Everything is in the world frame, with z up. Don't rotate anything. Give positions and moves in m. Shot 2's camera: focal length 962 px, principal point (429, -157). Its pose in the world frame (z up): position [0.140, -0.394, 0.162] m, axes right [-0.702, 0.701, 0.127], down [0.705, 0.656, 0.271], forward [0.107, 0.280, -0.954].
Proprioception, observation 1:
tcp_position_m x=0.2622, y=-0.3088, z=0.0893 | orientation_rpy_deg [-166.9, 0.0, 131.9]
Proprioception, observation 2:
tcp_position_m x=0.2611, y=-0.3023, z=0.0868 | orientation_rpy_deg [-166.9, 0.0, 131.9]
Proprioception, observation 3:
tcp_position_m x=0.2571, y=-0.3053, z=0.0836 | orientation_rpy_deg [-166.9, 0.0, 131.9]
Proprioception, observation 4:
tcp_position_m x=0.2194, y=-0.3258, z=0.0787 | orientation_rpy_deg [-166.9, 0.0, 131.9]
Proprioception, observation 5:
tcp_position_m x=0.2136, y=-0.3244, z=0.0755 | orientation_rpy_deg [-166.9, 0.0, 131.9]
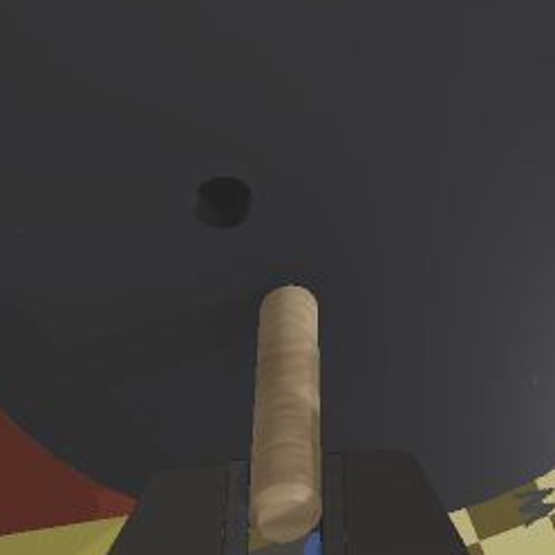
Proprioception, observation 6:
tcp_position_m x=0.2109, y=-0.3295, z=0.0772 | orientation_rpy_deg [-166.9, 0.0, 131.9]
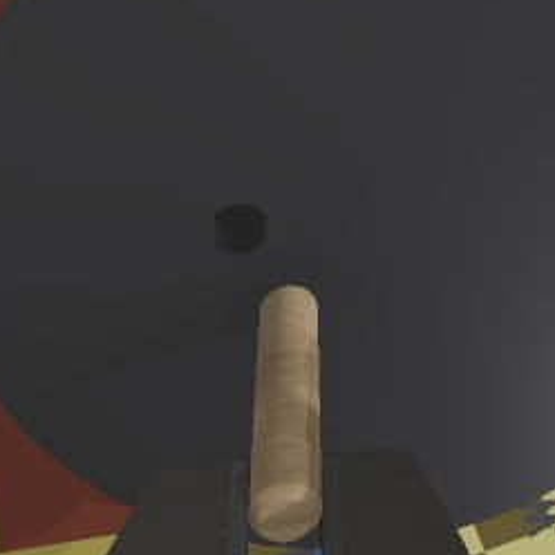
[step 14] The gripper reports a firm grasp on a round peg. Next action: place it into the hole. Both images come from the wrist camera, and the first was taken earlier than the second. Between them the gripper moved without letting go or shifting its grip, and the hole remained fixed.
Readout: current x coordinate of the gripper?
0.2109 m
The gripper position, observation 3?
x=0.2571, y=-0.3053, z=0.0836
